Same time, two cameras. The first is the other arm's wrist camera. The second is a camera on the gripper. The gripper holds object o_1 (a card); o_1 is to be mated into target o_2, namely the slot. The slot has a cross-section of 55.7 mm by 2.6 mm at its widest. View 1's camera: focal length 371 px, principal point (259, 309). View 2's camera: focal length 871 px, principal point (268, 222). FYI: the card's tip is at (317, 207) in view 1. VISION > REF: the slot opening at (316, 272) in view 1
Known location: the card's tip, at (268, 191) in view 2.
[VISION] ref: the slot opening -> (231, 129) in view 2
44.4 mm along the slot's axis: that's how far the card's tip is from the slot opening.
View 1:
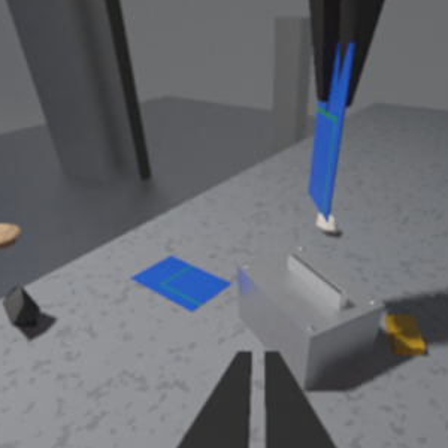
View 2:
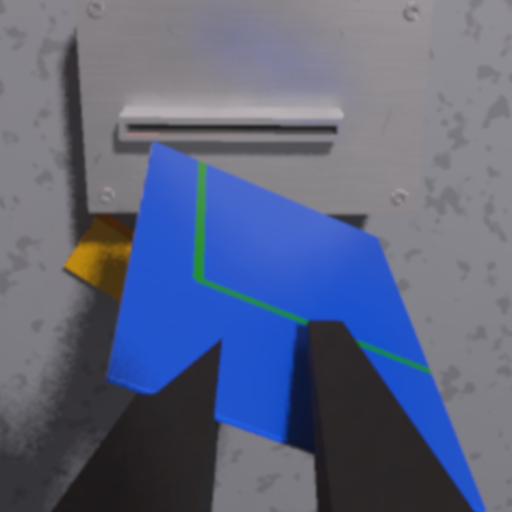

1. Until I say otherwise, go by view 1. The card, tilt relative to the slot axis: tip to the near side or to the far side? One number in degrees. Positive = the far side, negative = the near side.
-4

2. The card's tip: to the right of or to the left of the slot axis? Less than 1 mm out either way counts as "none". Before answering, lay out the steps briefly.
Tip at (317, 207), slot at (316, 272)
Gap along the axis ≈ 44.4 mm
Pushed straight in, it lands at (310, 265)
Its miss has a component of 6.2 px left
Scale that way ≈ 1.42 px/mm
Offset = 6.2 / 1.42 = 4.4 mm
Answer: left

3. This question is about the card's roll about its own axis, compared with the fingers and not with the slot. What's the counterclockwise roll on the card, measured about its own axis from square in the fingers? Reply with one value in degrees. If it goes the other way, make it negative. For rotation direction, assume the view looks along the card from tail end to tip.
-25

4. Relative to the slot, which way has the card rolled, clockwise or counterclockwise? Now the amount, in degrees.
25° clockwise

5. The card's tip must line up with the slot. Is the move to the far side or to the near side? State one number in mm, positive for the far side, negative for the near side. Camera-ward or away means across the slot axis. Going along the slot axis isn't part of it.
-8.2

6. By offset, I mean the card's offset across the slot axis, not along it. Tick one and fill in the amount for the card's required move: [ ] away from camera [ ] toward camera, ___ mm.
Toward camera, 8.2 mm

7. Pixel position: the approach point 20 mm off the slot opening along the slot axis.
(319, 247)

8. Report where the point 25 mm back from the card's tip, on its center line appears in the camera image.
(322, 166)

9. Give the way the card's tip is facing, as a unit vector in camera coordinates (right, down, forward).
[-0.03, 0.82, 0.58]

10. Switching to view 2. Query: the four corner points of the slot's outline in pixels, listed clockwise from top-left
(125, 124), (337, 125), (336, 135), (125, 133)

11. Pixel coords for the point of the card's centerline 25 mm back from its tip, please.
(275, 242)

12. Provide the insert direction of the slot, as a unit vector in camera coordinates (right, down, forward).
[-0.01, -0.36, 0.93]

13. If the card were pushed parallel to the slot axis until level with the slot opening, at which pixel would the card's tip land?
(265, 137)

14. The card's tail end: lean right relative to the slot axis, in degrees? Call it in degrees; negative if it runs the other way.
3

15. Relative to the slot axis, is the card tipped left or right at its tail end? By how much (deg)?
3° right
